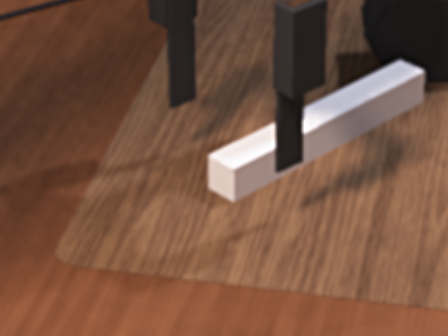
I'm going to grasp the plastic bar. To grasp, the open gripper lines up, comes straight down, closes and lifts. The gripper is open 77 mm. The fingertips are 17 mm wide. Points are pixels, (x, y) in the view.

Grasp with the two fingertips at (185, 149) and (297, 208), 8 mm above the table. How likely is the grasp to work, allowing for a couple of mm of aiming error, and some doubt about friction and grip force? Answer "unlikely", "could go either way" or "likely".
likely
